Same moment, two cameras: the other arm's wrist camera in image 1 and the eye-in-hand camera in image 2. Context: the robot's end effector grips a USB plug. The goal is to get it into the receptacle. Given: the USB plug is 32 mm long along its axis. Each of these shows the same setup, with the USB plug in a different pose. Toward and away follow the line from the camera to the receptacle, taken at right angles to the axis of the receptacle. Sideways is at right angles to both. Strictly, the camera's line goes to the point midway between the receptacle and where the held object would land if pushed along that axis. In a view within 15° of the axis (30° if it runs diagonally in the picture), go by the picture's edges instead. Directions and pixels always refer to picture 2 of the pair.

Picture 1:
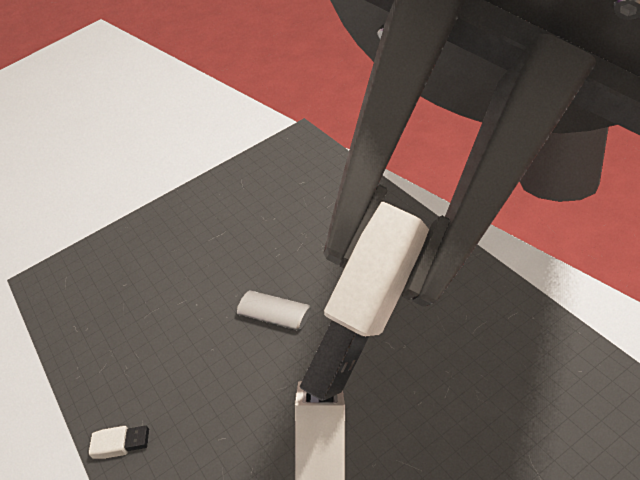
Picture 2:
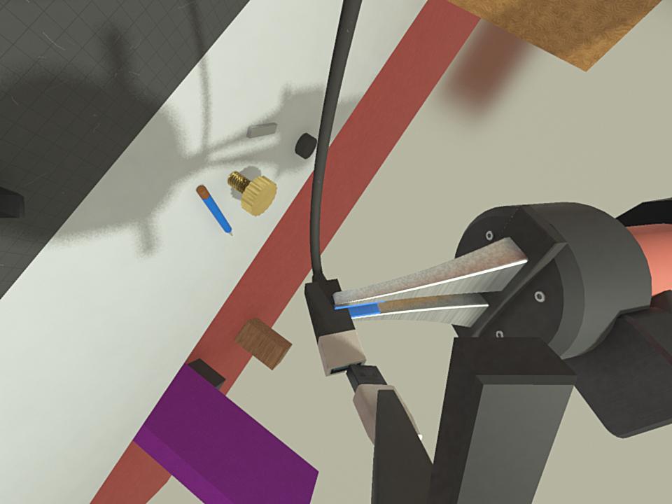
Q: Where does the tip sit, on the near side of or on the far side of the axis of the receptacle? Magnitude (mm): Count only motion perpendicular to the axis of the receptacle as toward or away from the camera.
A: 1.5 mm to the far side
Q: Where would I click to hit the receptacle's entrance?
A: (346, 368)
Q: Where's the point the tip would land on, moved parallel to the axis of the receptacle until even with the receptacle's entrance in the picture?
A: (359, 364)

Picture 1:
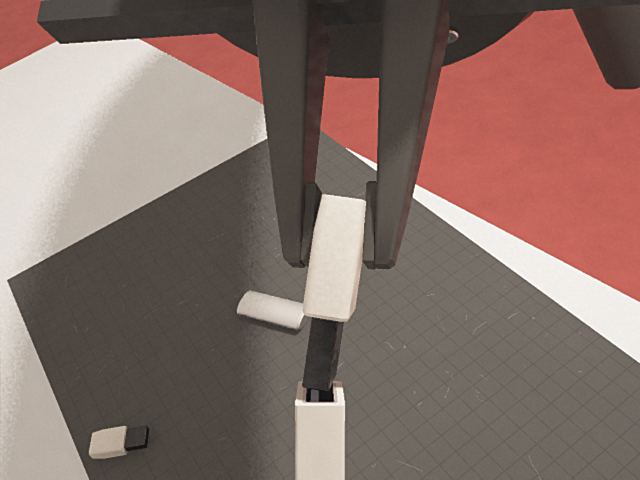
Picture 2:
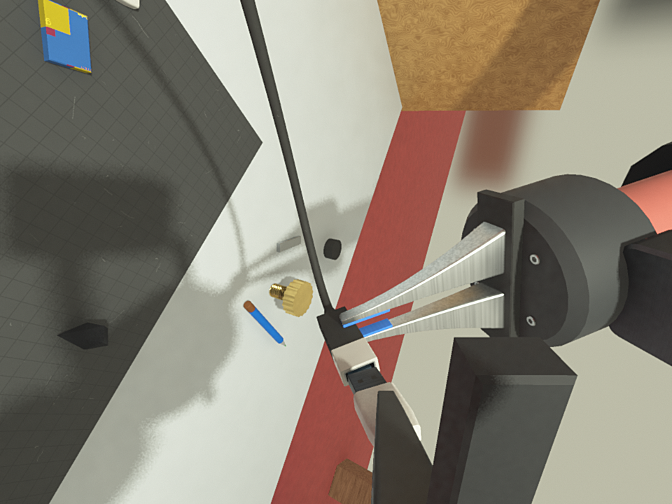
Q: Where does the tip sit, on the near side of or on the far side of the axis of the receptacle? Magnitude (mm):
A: 0.1 mm to the far side
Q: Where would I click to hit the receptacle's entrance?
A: (360, 371)
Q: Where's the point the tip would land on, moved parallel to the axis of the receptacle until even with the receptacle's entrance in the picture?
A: (360, 371)
